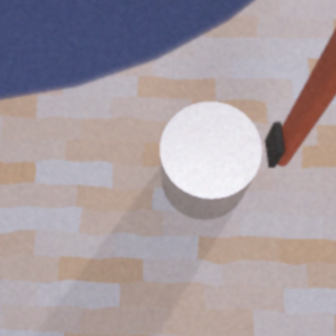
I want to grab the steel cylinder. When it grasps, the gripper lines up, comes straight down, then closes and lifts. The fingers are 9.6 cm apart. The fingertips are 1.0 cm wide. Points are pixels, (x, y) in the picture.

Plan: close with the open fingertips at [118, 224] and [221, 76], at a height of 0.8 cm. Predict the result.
A finger catches its edge, and pushes it aside.
